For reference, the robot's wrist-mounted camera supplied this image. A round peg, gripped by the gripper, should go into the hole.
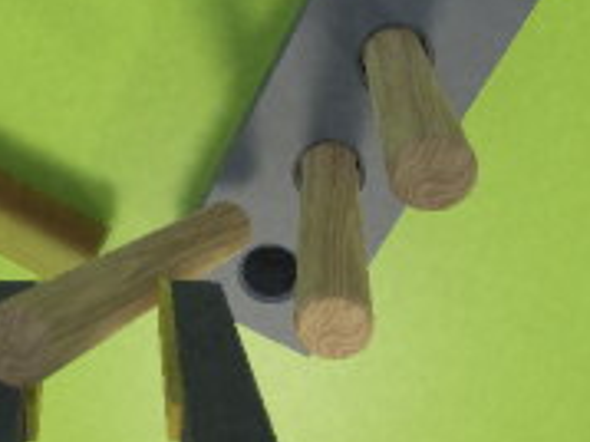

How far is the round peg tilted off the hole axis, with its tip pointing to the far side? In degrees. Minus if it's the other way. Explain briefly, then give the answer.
Tip at (225, 227)
50 mm back along its center line: (93, 301)
If it were straight, that would be at (187, 388)
The difference has a component of 57.5 px to the near side
At about 6.94 px/mm, that's 57.5 / 6.94 = 8.3 mm
Its back end leans asin(8.3 / 50) = 10° that way, so its tip points to the far side
=> 10

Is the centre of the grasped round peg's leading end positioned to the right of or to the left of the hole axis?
left

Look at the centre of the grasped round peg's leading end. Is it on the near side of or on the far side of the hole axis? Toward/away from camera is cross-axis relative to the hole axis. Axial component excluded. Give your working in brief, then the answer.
Tip at (225, 227), hole at (270, 273)
Gap along the axis ≈ 10.9 mm
Pushed straight in, it lands at (231, 204)
Its miss has a component of 61.5 px to the near side
Scale that way ≈ 4.89 px/mm
Offset = 61.5 / 4.89 = 12.6 mm
=> near side
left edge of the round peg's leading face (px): (203, 222)
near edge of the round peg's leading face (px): (230, 205)
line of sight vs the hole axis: 26°
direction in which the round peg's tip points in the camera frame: [0.45, -0.16, 0.88]
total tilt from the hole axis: 18°
